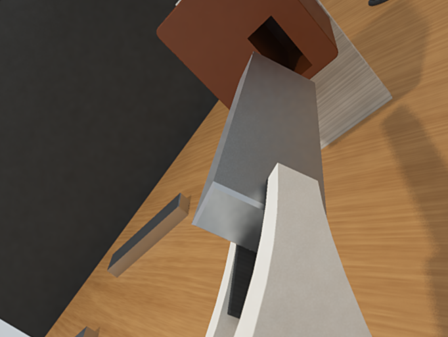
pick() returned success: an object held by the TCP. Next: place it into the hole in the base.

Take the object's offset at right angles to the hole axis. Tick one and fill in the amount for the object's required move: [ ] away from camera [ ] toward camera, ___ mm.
Toward camera, 1.6 mm
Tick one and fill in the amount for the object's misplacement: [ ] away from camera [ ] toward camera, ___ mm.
Away from camera, 1.6 mm
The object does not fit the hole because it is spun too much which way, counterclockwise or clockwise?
counterclockwise
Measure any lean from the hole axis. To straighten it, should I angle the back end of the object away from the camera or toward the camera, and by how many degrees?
Away from the camera, 3 degrees
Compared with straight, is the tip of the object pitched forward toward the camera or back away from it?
The tip is pitched back away from the camera.
